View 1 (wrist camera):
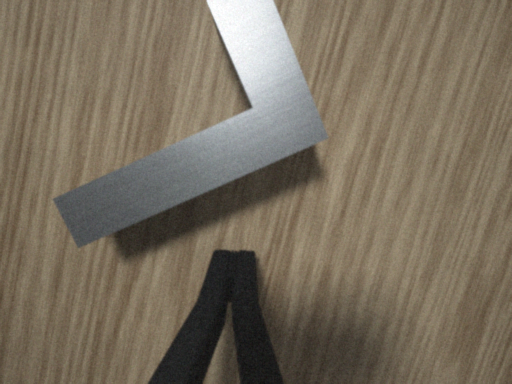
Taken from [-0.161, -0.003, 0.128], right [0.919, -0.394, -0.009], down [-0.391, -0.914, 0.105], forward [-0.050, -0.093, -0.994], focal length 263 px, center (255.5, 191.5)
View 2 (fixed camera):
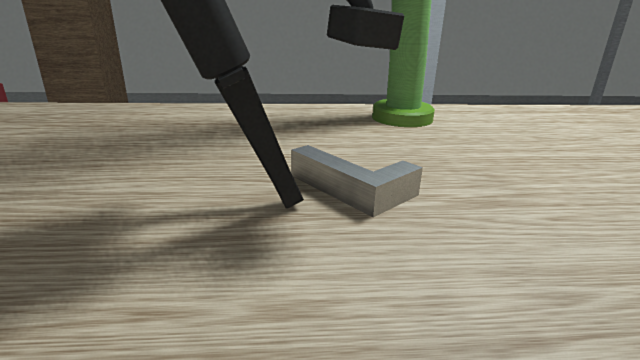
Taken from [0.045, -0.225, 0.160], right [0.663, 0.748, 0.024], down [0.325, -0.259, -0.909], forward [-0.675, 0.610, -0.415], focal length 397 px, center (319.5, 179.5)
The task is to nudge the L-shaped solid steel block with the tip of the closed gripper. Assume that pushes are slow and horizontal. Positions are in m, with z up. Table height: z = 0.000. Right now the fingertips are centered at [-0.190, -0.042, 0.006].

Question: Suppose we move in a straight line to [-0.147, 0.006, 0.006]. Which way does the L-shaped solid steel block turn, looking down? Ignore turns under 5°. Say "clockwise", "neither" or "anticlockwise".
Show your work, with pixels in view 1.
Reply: The push goes from [234, 263] to [279, 134].
In view 1, it goes mostly up.
The center of mass is at [212, 138].
The push's line passes right of the center of mass.
Pushing up, right of the center of mass, turns it counterclockwise.
Answer: anticlockwise

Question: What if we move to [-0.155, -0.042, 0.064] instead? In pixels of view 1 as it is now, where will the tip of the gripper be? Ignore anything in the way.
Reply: [339, 295]

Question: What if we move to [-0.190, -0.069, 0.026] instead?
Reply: [256, 339]
